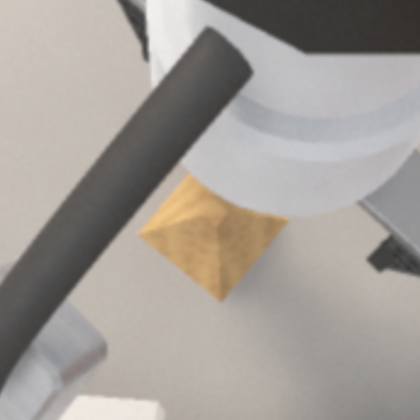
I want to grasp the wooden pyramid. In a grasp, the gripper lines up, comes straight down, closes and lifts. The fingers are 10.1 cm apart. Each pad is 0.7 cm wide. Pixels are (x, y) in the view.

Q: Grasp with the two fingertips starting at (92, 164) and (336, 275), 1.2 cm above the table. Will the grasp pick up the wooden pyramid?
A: No
